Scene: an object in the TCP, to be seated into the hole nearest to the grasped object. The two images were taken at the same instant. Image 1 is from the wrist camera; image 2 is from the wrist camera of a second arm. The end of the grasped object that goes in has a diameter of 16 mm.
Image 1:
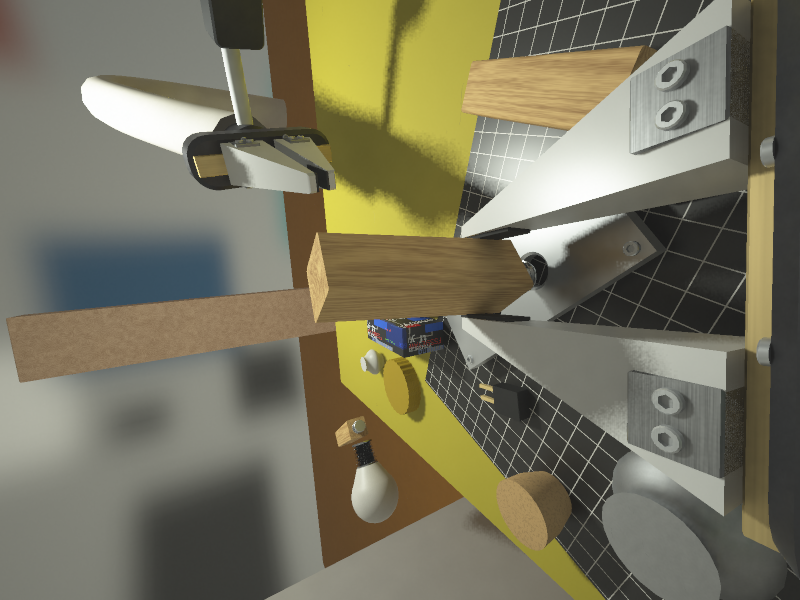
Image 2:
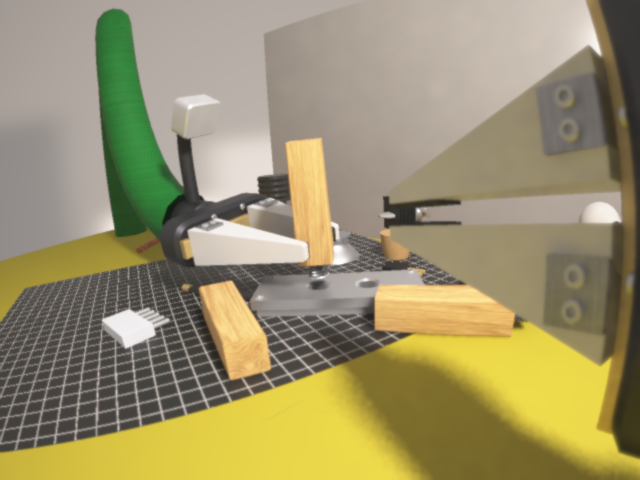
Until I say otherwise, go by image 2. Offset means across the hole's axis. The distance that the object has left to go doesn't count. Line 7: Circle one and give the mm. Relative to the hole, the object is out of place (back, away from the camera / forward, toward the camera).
Back, away from the camera, 2.6 mm
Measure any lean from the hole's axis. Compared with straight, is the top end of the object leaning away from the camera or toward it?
Toward
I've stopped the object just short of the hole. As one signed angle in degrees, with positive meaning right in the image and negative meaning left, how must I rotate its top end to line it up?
2°
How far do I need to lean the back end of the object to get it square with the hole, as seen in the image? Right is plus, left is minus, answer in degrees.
2°
